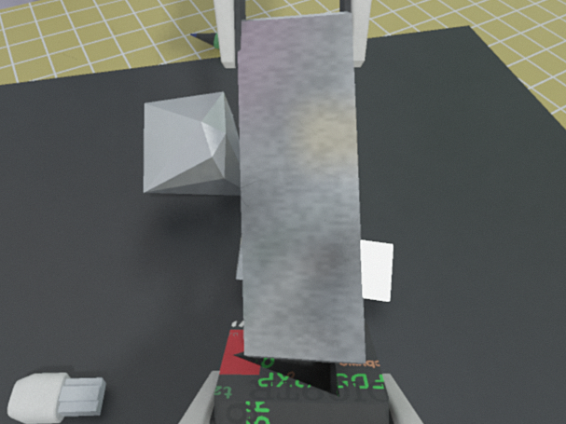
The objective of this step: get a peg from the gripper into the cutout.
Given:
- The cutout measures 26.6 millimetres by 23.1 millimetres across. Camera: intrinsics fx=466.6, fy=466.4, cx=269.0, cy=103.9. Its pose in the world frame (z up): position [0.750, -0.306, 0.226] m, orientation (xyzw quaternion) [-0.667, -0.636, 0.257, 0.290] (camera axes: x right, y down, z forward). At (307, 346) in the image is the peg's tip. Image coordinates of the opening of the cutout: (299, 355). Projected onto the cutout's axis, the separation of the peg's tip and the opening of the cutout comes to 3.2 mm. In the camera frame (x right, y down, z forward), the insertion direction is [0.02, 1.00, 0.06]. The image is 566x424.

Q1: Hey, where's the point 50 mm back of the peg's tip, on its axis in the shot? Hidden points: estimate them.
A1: (300, 120)
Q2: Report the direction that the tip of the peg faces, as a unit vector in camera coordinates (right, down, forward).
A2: [0.03, 1.00, -0.07]
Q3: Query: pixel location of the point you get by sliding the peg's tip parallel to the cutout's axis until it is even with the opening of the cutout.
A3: (307, 360)
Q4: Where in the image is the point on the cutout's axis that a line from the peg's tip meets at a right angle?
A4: (299, 342)
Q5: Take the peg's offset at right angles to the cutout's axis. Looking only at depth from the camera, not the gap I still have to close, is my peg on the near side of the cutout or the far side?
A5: It's on the near side.
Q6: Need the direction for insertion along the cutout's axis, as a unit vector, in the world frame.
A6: [0.66, 0.00, -0.75]
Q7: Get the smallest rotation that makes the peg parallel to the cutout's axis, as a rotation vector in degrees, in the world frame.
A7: [0, 7, 0]
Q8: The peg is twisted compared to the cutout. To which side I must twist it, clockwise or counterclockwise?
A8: Clockwise
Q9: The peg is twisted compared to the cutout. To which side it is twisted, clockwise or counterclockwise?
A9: Counterclockwise
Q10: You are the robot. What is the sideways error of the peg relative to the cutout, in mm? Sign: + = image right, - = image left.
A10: +1.8 mm
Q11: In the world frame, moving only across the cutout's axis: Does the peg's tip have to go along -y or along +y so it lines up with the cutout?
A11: -y
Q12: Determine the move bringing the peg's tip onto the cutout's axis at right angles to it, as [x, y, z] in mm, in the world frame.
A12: [-1.3, -1.6, -1.1]
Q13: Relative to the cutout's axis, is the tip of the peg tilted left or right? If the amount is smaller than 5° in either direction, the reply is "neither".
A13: neither
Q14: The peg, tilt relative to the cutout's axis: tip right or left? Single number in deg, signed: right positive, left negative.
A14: 1
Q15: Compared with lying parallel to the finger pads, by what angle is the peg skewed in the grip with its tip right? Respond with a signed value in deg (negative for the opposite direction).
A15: 2
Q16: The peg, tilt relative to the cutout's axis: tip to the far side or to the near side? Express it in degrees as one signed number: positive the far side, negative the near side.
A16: -7
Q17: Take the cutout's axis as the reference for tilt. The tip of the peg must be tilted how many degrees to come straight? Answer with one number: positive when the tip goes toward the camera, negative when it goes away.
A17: -7°
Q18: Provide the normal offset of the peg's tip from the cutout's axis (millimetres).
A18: 2.3 mm
